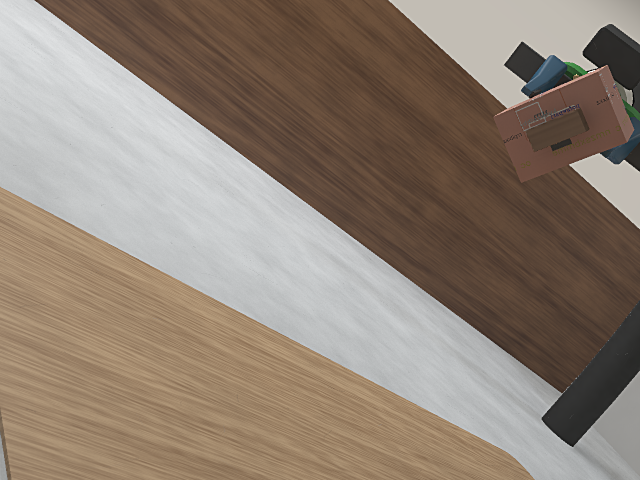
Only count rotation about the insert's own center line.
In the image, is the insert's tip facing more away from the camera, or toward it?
toward
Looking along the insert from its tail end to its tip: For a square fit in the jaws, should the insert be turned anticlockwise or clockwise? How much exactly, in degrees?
29° clockwise
